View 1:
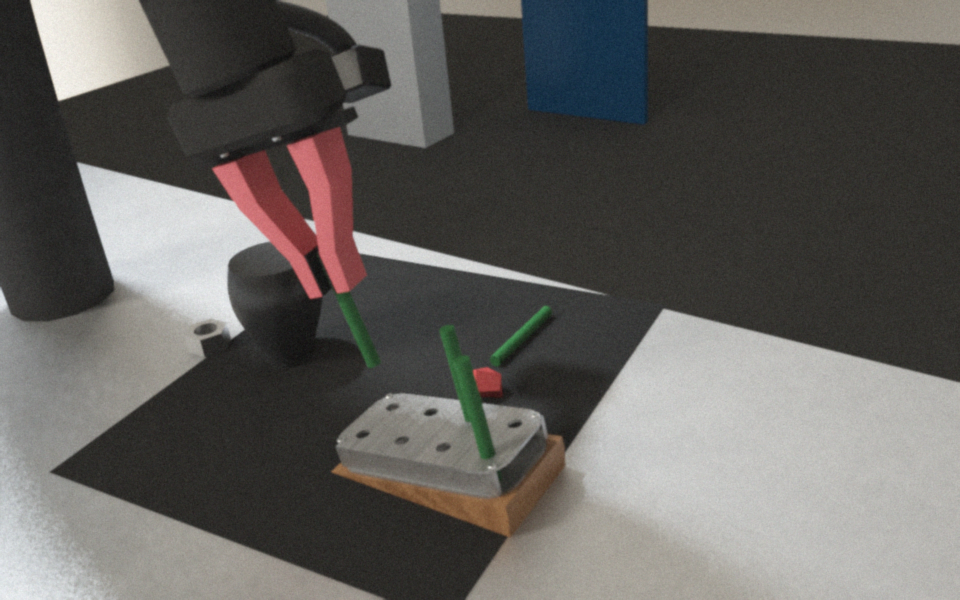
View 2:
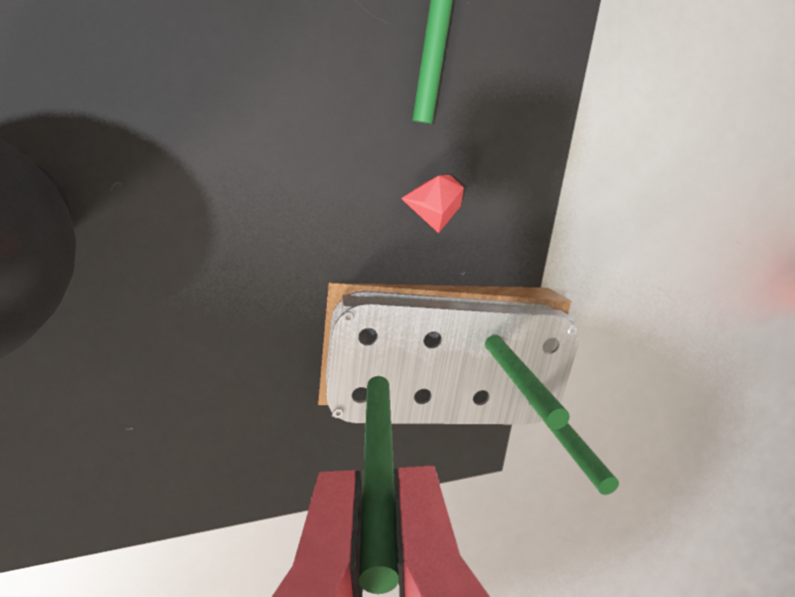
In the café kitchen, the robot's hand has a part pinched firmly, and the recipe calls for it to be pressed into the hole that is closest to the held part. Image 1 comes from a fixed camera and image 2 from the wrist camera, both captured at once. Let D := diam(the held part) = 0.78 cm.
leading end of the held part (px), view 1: [374, 364]
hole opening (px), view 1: [392, 406]
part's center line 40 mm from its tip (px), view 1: [345, 300]
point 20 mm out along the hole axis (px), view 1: [383, 376]
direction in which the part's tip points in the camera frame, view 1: [0.35, 0.87, 0.34]
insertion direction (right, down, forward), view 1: [0.23, 0.89, 0.39]
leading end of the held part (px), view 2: [378, 385]
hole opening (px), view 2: [368, 336]
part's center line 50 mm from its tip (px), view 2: [378, 503]
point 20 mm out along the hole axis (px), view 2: [374, 360]
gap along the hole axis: 30.4 mm
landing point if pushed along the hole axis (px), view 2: [368, 345]
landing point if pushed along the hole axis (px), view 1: [389, 410]
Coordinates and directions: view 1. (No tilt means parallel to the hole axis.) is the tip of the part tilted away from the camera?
no
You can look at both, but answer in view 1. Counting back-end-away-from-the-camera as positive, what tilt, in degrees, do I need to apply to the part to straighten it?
-4 degrees
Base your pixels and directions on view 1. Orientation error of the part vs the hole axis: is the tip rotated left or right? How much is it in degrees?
right, 6°
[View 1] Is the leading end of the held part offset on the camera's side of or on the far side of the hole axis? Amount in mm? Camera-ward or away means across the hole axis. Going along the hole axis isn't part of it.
camera's side, 3.2 mm
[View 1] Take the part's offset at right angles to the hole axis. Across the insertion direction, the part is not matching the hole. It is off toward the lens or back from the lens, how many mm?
Toward the lens, 3.2 mm.
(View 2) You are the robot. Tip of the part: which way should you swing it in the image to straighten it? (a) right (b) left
b
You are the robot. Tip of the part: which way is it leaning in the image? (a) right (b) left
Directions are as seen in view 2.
a
